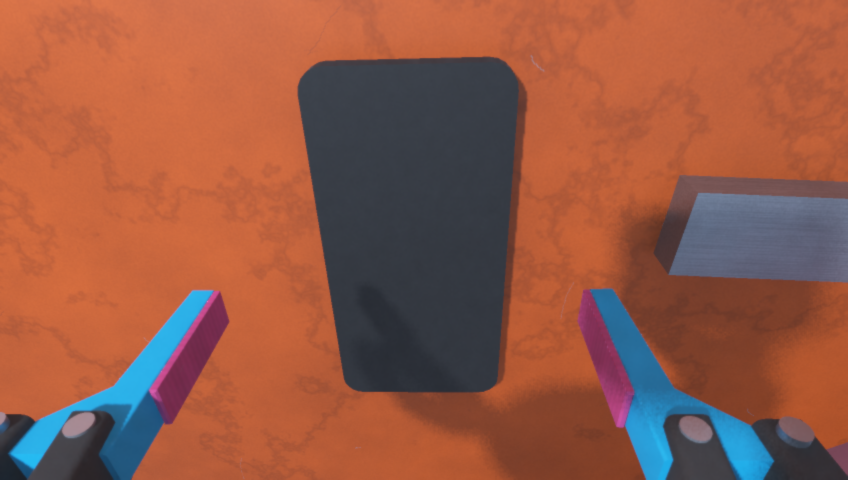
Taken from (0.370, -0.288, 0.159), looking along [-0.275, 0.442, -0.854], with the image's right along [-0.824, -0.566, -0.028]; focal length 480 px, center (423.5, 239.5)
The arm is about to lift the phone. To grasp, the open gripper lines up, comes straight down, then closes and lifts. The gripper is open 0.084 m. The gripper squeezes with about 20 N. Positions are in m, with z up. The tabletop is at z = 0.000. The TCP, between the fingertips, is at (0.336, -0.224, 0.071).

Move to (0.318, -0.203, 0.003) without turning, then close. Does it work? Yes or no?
Yes
